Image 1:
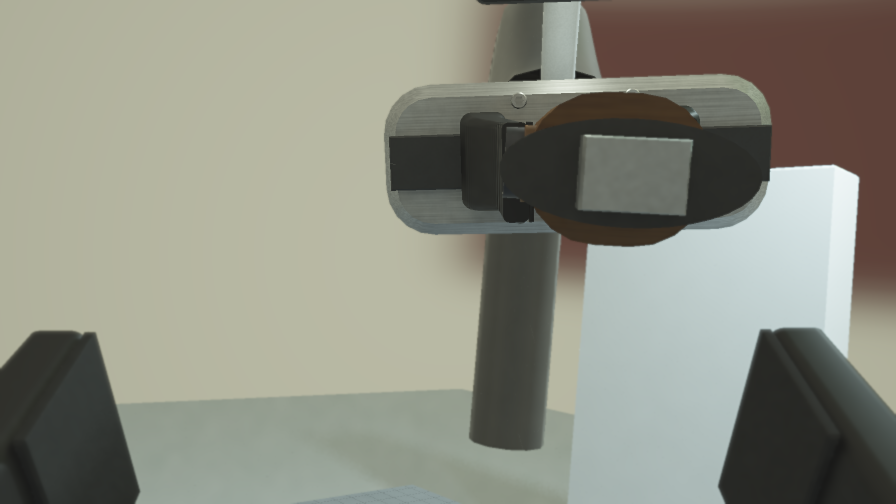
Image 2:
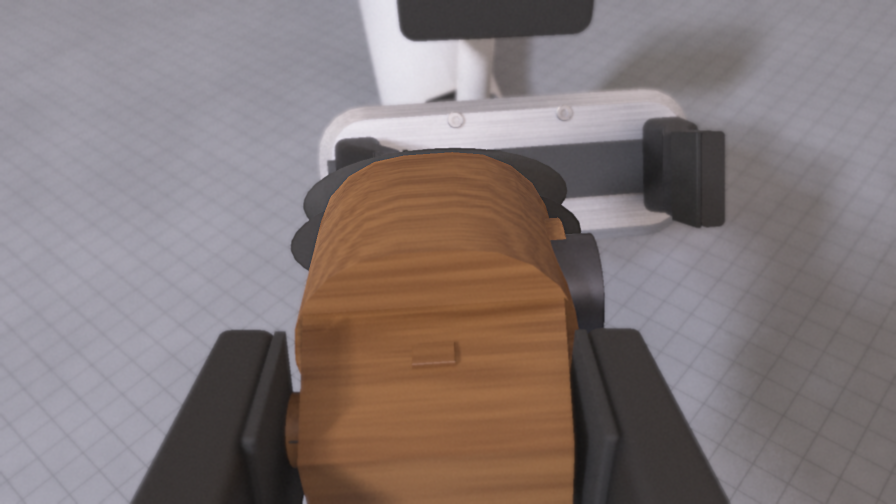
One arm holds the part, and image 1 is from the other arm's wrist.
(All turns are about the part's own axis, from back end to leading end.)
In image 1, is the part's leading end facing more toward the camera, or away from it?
Toward
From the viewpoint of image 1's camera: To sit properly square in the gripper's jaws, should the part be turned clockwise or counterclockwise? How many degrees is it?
Counterclockwise, 4.3°
